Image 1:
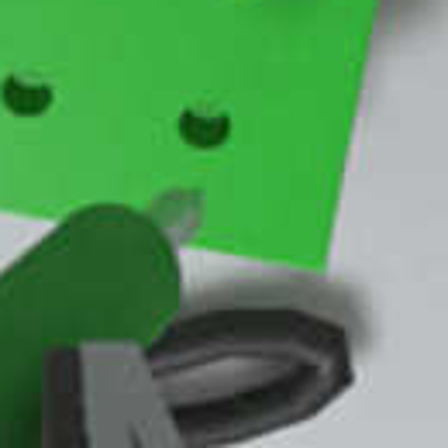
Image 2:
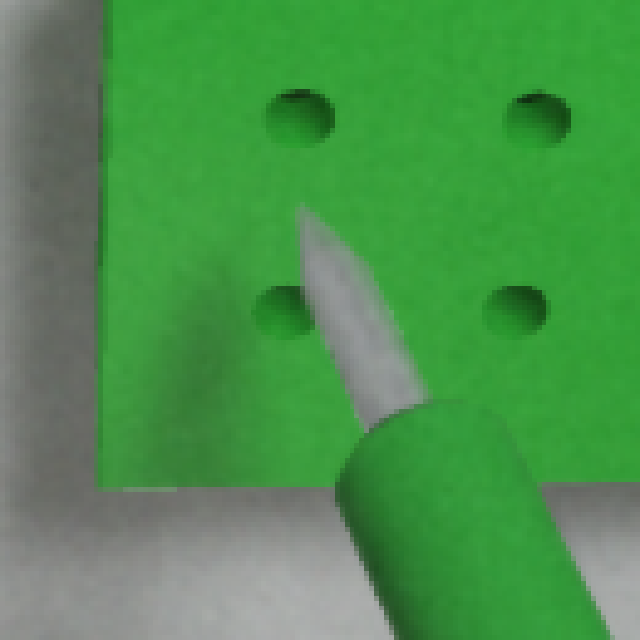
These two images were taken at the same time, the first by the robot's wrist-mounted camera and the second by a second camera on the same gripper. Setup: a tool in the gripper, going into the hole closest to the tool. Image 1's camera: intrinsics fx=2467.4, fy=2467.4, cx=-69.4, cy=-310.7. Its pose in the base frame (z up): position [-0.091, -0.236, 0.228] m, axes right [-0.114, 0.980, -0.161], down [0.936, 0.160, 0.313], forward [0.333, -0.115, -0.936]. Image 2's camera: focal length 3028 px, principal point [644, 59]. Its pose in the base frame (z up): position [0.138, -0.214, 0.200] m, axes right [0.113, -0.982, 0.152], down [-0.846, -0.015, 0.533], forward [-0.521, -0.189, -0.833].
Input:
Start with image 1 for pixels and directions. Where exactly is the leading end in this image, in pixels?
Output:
[202, 191]

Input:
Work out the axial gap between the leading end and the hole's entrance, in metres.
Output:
0.011 m

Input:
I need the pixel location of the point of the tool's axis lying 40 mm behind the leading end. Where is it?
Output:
[39, 342]

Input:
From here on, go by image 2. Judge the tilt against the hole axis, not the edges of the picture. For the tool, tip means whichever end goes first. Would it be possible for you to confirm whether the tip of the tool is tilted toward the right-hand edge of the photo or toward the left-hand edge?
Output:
It is tilted toward the left-hand edge.

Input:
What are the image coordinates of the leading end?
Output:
[301, 208]

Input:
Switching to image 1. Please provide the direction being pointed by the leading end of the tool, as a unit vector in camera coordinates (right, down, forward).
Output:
[0.40, -0.09, 0.91]

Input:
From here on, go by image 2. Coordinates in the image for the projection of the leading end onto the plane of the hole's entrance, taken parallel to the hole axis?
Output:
[292, 115]

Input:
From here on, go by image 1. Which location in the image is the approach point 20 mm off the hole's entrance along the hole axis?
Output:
[191, 238]

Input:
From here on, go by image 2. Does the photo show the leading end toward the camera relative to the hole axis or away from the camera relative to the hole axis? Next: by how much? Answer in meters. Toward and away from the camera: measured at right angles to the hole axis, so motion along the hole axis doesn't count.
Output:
0.000 m

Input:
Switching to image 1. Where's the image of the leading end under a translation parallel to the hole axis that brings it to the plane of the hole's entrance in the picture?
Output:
[209, 130]

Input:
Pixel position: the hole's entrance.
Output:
[204, 126]

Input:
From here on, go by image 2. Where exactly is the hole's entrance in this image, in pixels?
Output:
[299, 119]

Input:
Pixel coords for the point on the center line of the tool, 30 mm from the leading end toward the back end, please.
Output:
[460, 546]

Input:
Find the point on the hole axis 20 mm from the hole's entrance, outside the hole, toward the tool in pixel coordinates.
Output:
[316, 288]

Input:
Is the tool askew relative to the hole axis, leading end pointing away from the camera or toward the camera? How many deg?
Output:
Toward, 12.2°

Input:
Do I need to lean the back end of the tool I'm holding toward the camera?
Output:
Yes.

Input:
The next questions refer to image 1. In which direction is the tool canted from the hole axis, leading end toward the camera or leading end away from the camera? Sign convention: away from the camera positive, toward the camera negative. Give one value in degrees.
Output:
10.9

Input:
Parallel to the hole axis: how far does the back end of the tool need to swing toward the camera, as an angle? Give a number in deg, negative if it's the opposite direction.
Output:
-10.9
